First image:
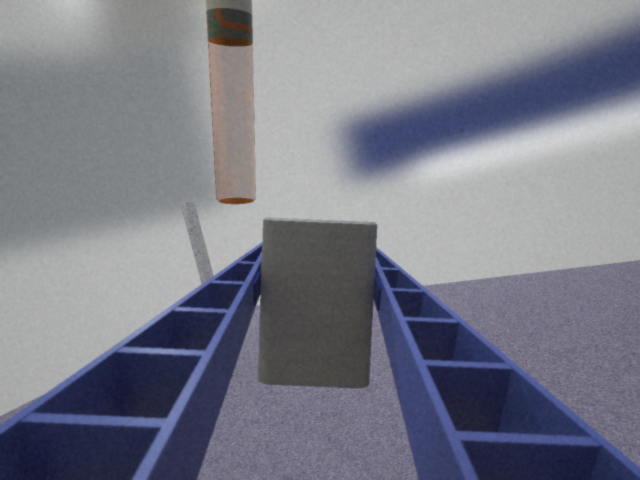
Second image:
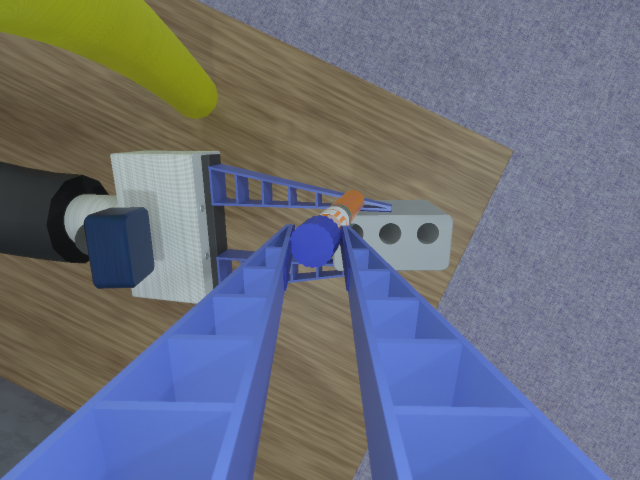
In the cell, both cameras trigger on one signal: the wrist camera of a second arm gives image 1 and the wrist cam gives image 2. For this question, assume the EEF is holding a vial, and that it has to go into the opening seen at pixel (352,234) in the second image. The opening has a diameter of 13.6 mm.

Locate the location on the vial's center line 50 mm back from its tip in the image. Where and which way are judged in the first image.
(230, 32)

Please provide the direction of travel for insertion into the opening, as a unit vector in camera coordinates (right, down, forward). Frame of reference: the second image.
[0.00, -0.28, 0.96]

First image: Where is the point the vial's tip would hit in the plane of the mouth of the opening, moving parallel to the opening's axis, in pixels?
(235, 216)

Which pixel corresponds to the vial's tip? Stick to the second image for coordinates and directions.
(353, 200)

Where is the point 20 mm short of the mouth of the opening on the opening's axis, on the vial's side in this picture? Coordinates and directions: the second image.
(355, 243)

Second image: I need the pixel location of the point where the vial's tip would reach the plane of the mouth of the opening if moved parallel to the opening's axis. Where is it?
(352, 199)

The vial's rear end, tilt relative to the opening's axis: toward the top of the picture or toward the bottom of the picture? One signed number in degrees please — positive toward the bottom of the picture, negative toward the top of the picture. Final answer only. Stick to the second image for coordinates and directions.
-1

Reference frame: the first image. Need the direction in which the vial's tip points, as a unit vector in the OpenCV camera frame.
[-0.03, 0.96, 0.29]

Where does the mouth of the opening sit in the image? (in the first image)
(301, 218)

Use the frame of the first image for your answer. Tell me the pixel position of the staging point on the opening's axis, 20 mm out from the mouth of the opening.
(303, 157)

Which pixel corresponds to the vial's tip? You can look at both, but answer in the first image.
(236, 200)

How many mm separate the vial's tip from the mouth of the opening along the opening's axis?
5.0 mm

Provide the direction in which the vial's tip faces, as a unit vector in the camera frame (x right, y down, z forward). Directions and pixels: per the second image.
[0.23, -0.26, 0.94]

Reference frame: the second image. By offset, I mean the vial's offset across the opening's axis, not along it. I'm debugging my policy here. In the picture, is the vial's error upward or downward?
Upward

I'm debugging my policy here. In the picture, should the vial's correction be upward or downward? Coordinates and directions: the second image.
Downward
